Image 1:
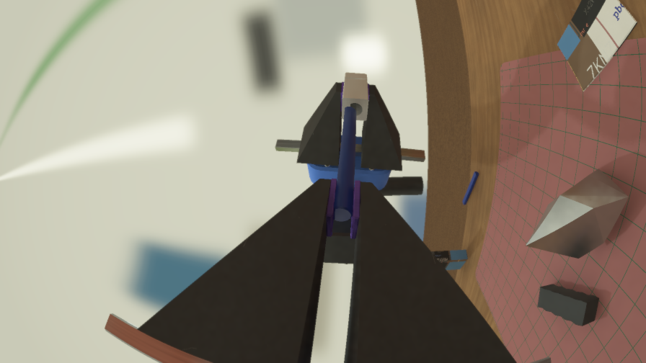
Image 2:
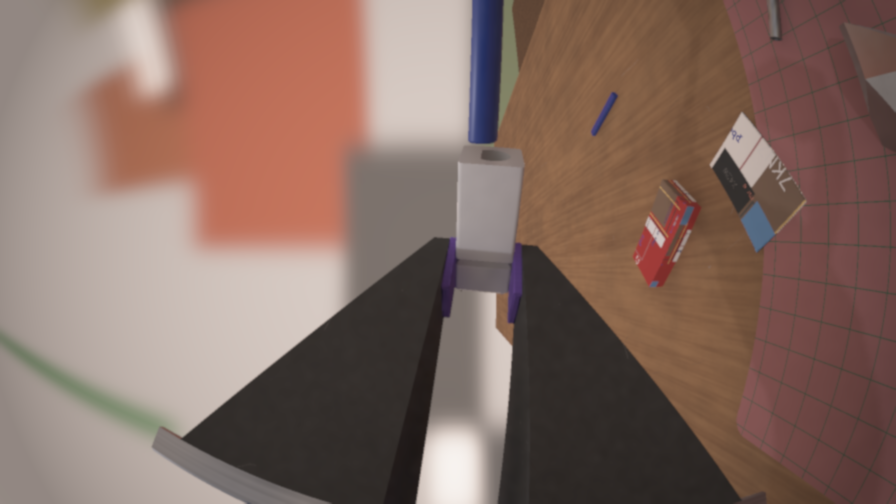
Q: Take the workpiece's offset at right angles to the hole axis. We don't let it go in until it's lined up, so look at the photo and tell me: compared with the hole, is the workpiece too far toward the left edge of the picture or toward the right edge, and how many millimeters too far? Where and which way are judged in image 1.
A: Toward the left edge, 3 mm
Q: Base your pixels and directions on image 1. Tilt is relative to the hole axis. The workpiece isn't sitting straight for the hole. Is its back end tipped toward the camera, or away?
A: Toward
